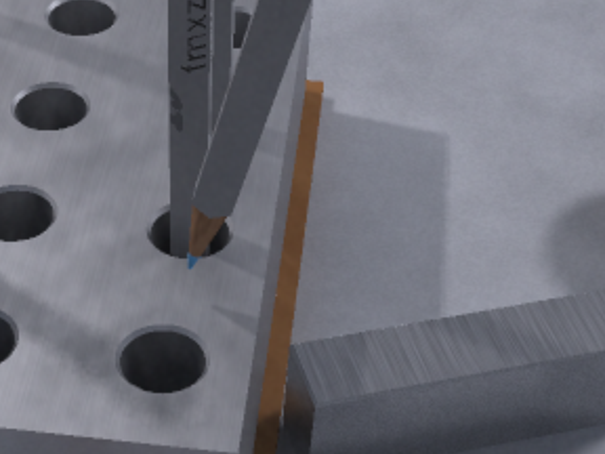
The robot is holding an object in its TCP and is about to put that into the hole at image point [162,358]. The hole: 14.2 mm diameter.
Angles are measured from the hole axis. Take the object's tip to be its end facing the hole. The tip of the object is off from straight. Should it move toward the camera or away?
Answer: toward

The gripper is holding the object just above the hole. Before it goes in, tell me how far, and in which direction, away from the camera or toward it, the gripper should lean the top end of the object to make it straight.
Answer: 5.6 degrees, away from the camera

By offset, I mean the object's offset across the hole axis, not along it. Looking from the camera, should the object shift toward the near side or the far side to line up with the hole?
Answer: Near side

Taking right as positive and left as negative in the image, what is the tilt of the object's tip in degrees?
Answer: -13.3°

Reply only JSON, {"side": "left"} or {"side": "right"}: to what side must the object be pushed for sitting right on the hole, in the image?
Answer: {"side": "left"}

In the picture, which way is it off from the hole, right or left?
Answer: right
